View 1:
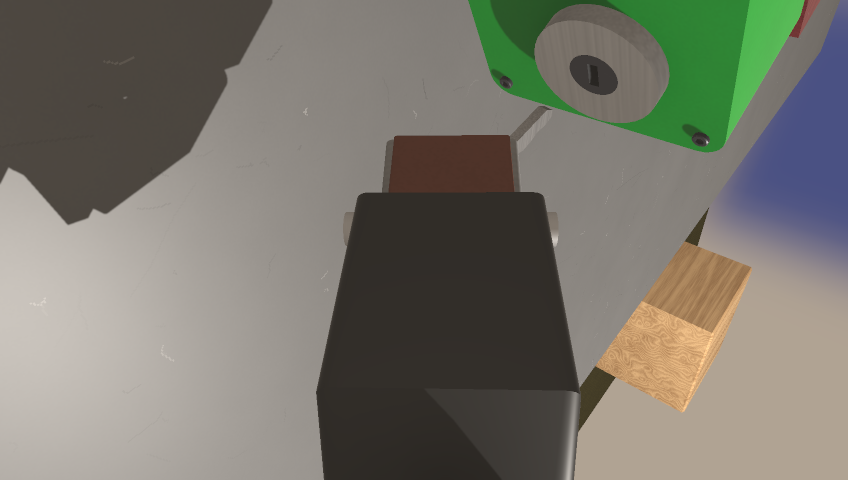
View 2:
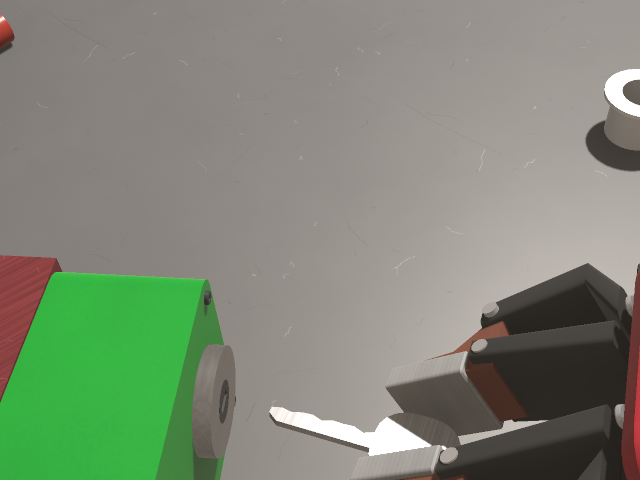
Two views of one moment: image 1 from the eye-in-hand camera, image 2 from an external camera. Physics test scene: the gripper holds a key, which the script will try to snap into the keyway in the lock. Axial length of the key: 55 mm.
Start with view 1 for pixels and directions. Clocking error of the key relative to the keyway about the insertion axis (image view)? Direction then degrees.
CW 10 deg

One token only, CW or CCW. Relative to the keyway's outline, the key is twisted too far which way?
CW

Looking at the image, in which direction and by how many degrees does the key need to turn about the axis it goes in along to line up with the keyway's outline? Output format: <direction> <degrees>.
counterclockwise 10

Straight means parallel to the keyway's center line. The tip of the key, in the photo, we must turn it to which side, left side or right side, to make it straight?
left

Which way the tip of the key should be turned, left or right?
It should be turned to the left.

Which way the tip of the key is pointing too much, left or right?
It points too much to the right.

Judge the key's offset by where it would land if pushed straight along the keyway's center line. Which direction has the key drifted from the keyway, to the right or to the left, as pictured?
It has drifted to the left.

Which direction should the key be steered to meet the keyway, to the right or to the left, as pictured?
It should be steered to the right.

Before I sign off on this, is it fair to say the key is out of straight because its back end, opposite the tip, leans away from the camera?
No

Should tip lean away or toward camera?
toward

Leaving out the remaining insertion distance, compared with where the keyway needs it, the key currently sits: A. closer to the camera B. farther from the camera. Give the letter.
B
